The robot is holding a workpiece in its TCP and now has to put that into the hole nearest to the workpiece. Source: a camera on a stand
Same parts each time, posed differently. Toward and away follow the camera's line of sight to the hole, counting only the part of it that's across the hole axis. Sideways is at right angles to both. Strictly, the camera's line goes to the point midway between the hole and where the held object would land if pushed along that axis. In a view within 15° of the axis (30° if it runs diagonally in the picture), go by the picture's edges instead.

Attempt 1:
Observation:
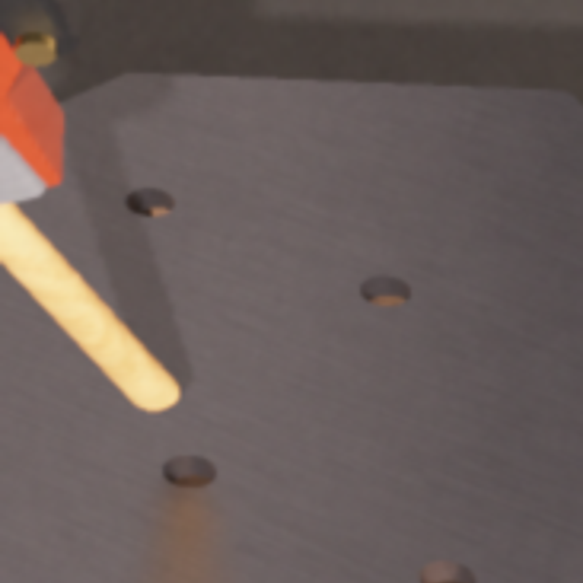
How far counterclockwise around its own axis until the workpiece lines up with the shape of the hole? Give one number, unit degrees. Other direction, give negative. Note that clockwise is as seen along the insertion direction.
-8
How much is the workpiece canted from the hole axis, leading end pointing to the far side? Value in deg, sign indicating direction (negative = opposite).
14
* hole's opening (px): (189, 471)
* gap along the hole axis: 9 mm

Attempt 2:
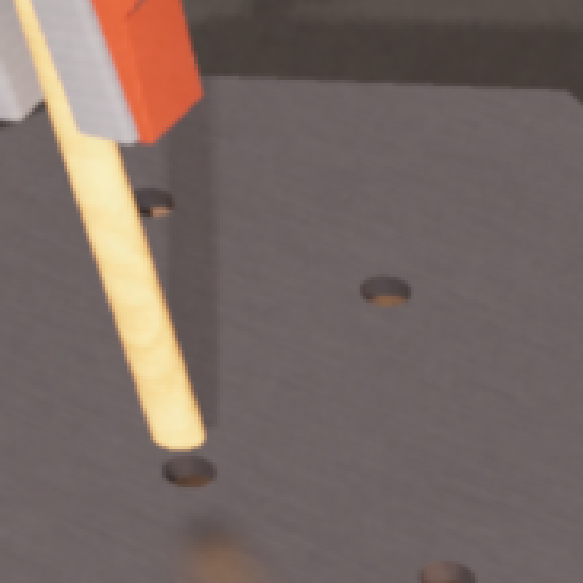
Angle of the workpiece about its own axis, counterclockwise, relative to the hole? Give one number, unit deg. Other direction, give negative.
6
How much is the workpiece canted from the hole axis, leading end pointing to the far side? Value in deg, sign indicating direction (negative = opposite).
0
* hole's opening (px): (189, 471)
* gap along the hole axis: 9 mm

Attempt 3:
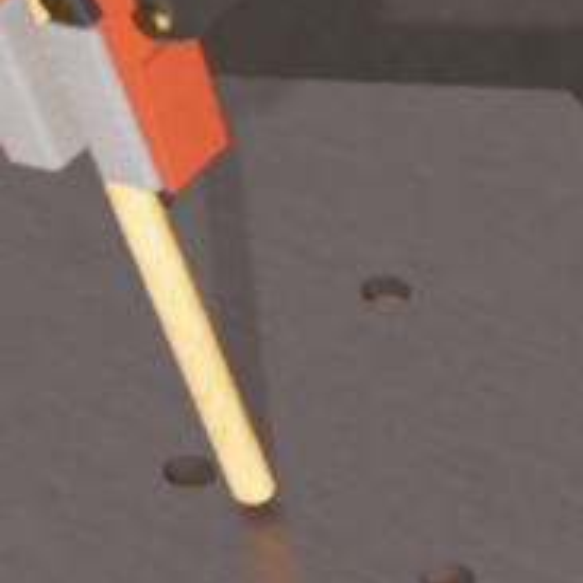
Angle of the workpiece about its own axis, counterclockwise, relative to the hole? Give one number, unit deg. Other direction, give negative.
-26
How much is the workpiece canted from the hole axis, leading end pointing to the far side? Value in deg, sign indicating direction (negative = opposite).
-5
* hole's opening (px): (189, 471)
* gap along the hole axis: 2 mm

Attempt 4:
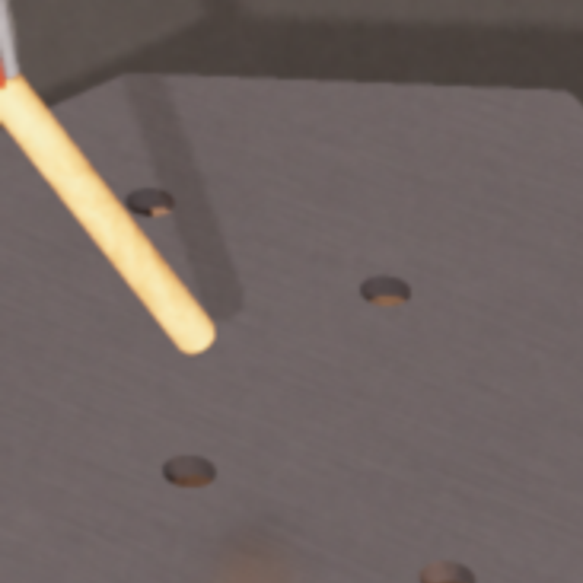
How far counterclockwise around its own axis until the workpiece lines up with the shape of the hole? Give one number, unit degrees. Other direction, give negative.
26
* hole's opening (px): (189, 471)
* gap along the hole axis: 19 mm

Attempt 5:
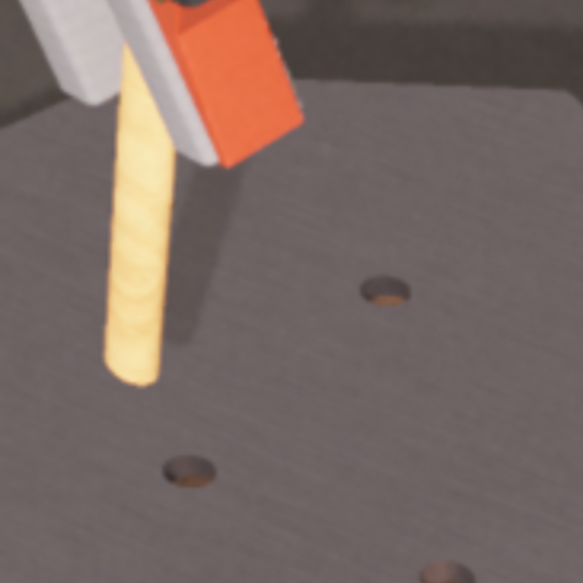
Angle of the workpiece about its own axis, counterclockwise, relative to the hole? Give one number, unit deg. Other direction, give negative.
-2
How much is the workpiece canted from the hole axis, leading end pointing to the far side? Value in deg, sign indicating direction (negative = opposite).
17
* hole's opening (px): (189, 471)
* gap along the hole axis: 23 mm

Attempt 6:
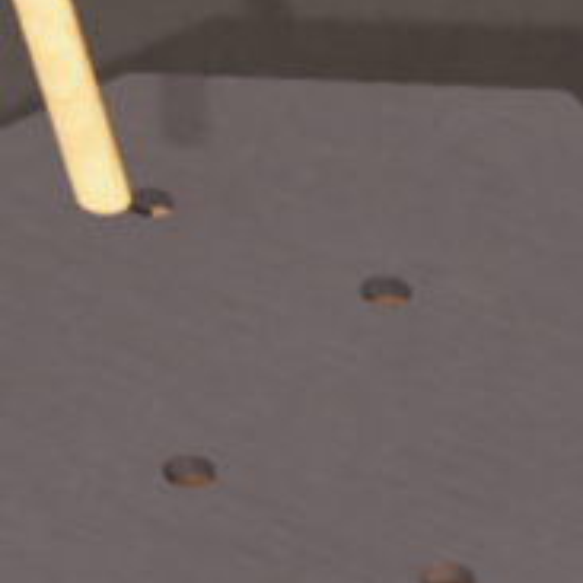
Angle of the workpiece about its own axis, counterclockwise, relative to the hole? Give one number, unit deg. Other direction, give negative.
0
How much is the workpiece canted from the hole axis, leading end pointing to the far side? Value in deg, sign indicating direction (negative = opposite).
0
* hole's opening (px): (189, 471)
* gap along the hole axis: 48 mm

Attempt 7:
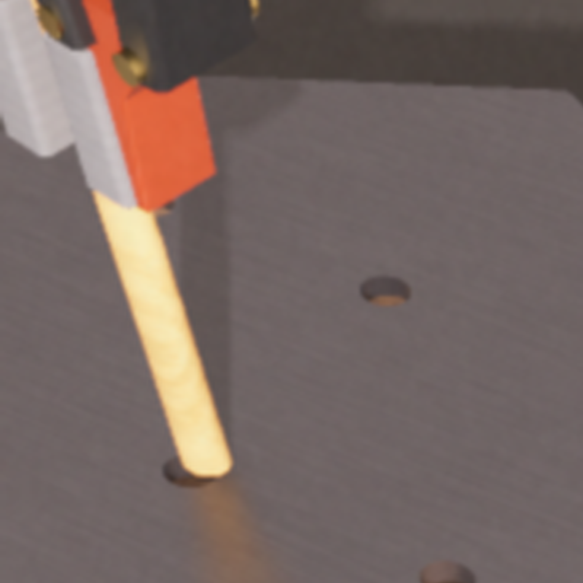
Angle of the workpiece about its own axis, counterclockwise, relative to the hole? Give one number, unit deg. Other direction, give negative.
-2
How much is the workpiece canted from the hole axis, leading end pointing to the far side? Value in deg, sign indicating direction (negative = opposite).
3
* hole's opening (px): (189, 471)
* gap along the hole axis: 1 mm

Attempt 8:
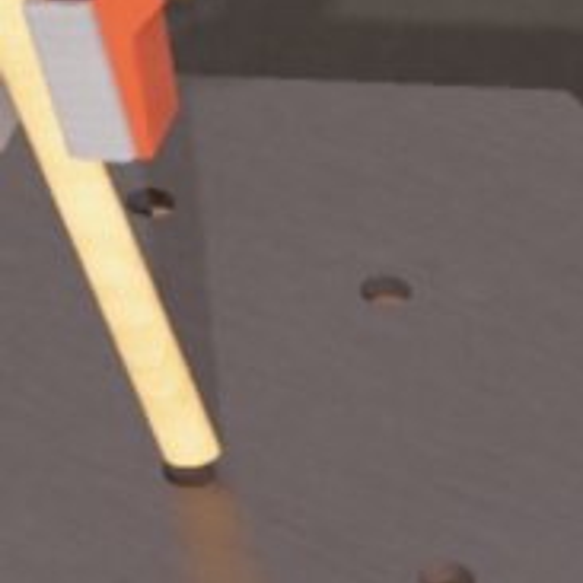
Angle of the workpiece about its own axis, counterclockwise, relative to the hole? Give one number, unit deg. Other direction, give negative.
23
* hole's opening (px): (189, 471)
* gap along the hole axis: 2 mm
